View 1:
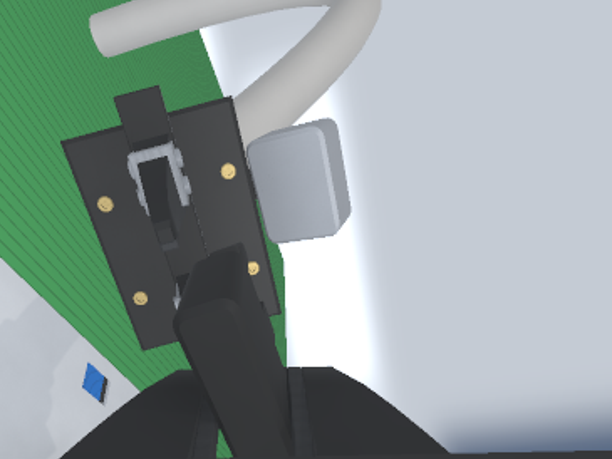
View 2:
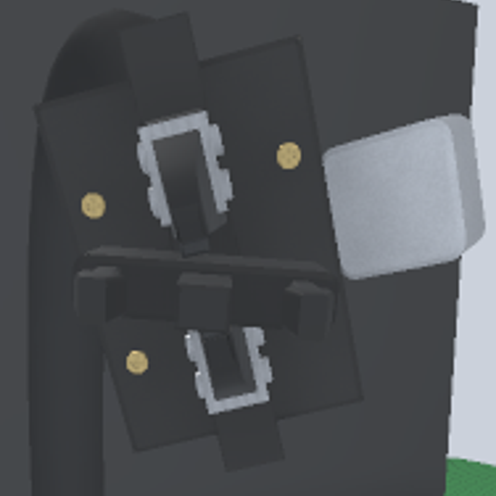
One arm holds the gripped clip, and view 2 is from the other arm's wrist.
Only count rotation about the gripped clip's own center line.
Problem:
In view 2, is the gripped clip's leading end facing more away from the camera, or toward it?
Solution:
Toward

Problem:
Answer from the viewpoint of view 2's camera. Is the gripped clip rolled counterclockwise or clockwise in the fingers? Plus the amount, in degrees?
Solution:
Clockwise, 17°
